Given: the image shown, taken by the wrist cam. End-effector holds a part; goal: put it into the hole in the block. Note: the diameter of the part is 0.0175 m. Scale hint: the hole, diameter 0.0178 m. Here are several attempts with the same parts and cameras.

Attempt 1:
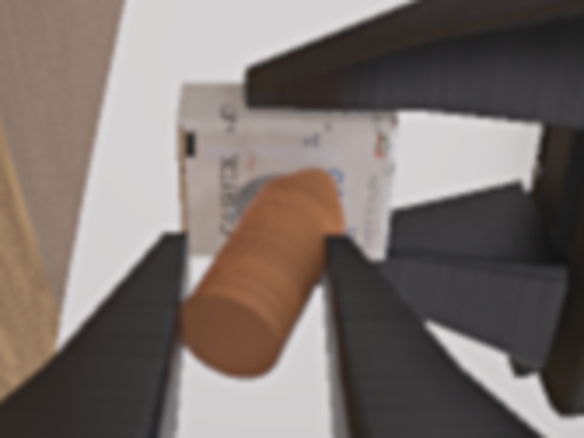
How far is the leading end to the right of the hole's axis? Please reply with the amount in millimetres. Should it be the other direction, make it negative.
8.3
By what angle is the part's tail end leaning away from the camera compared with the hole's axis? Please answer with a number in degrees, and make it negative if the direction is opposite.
-3
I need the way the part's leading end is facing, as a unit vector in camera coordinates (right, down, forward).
[0.34, -0.40, 0.85]
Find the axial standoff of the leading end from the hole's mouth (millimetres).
3.3

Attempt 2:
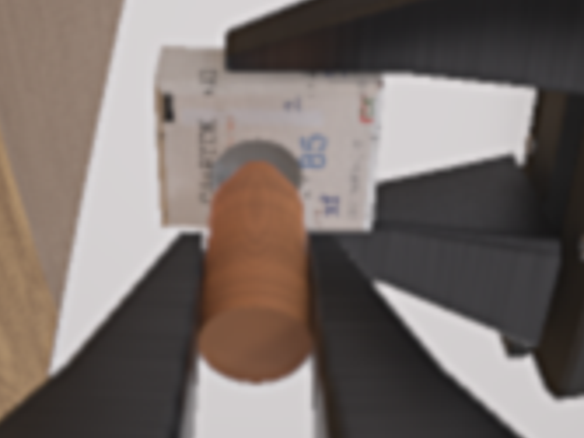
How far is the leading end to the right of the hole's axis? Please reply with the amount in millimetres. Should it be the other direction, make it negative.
0.0
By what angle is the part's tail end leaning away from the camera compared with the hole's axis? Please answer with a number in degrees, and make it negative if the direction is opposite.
0
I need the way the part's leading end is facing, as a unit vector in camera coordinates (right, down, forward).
[-0.01, -0.45, 0.89]
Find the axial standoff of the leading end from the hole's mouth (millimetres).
0.2
